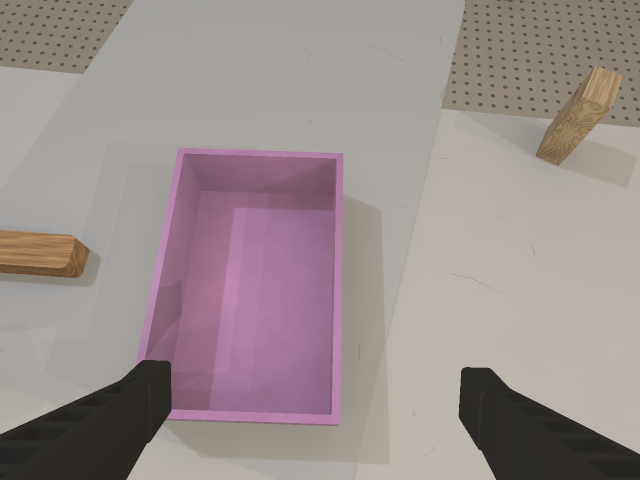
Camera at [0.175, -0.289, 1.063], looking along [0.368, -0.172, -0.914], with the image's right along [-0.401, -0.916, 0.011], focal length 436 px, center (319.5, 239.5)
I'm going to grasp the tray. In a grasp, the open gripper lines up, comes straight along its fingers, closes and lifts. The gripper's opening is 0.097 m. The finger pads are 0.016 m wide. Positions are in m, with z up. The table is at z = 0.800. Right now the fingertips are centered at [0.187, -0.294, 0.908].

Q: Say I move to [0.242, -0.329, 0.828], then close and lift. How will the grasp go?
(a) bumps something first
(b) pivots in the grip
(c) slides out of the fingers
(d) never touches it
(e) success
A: e

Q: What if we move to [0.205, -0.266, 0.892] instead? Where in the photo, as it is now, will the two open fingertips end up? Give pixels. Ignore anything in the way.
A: [98, 377] and [356, 383]

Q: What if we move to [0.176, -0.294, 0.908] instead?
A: [181, 421] and [478, 428]

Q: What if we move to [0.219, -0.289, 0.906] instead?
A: [136, 310] and [401, 316]
